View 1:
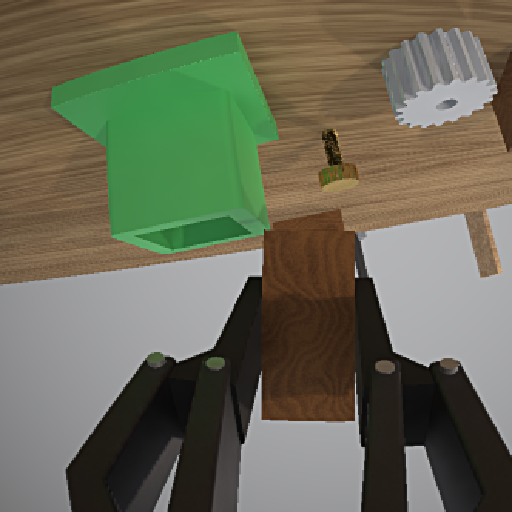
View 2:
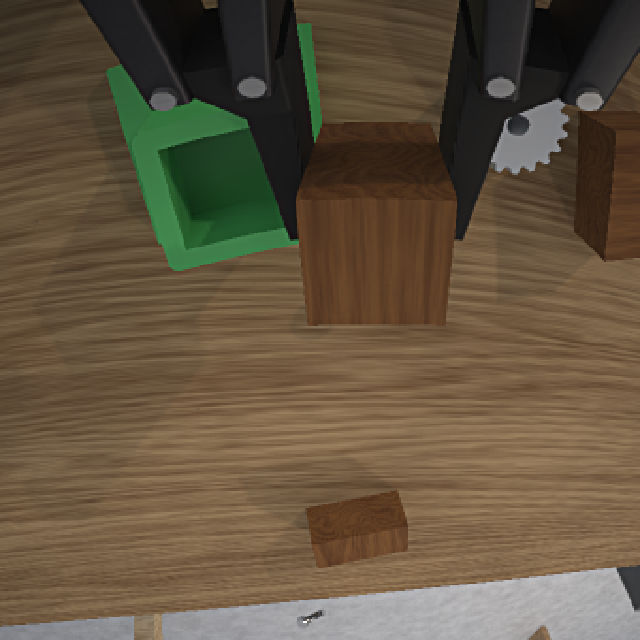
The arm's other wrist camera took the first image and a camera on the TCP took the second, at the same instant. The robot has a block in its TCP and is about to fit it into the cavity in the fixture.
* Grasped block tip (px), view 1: (311, 237)
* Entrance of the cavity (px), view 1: (197, 234)
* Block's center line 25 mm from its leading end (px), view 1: (310, 308)
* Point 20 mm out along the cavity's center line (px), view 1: (205, 288)
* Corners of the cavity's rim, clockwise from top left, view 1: (133, 235), (228, 215), (252, 233), (172, 249)
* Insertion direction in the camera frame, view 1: [-0.21, -0.95, 0.25]
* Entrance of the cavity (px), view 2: (230, 187)
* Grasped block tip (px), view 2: (376, 168)
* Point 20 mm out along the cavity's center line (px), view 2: (229, 210)
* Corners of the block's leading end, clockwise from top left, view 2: (322, 123), (430, 123), (425, 213), (327, 213)
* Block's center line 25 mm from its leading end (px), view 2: (376, 199)
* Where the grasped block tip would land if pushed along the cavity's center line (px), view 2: (369, 159)
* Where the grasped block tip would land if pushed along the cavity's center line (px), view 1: (306, 211)
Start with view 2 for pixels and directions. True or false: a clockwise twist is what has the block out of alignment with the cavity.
True
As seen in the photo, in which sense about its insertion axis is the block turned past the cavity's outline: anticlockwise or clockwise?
clockwise
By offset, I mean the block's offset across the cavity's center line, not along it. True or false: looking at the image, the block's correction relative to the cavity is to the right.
False
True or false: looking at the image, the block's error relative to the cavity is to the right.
True
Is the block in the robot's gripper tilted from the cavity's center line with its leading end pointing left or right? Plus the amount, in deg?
12 degrees right
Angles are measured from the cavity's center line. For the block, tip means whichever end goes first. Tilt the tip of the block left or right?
Left
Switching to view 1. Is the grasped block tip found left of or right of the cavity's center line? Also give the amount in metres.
0.0404 m right
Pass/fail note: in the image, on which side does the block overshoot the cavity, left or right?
Right
